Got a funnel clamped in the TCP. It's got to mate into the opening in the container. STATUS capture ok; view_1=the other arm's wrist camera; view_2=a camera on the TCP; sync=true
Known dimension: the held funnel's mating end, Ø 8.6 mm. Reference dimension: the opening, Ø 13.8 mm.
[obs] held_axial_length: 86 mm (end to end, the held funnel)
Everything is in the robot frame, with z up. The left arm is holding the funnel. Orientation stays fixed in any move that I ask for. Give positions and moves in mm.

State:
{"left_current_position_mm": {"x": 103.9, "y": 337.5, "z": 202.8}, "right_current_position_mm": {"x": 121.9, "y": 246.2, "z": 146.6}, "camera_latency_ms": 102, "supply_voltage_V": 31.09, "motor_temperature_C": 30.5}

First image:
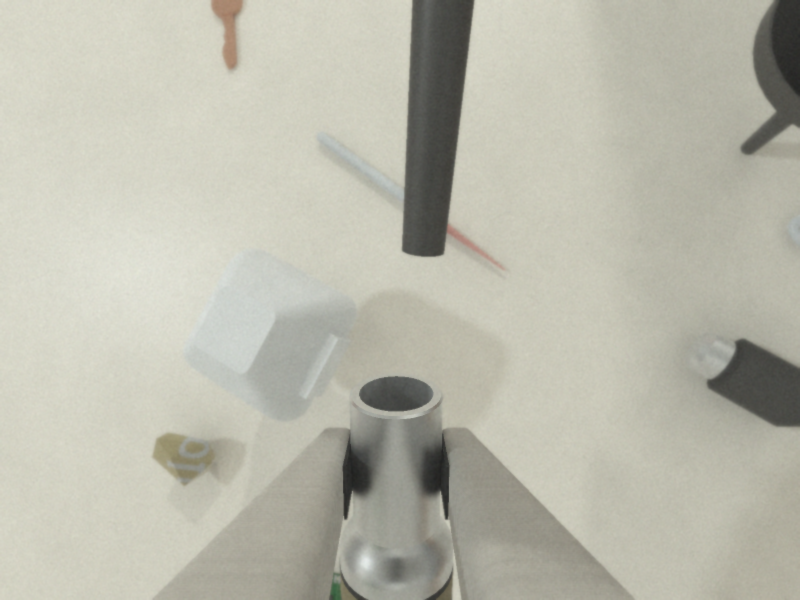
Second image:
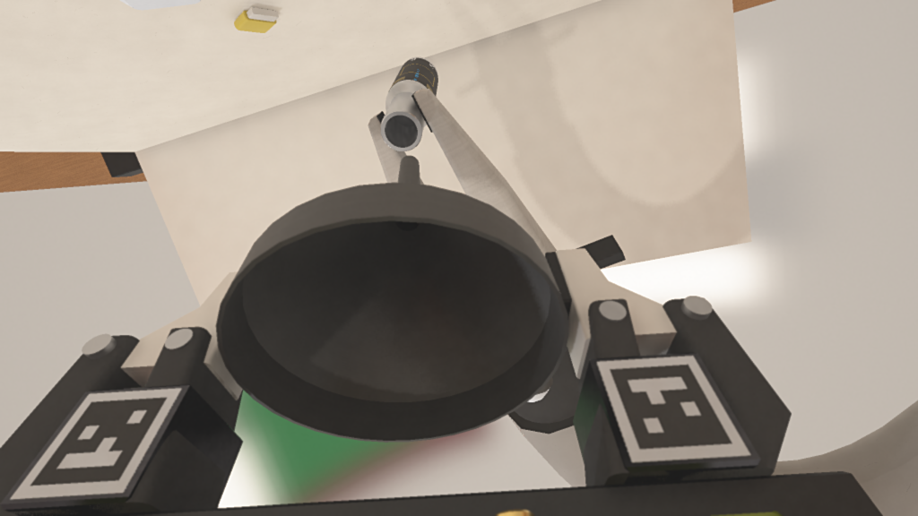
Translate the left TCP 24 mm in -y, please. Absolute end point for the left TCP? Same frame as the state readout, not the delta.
{"x": 103.9, "y": 313.5, "z": 202.8}
